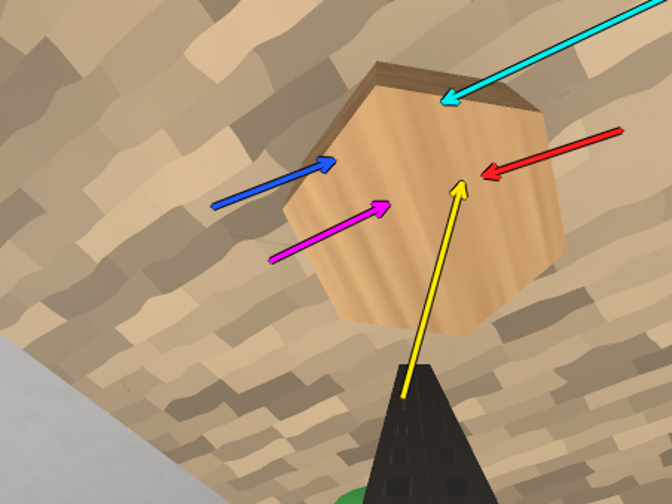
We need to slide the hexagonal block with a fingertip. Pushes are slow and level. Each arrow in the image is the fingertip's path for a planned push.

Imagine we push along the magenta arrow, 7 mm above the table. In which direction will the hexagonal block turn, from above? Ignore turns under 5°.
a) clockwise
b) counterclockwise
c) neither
c
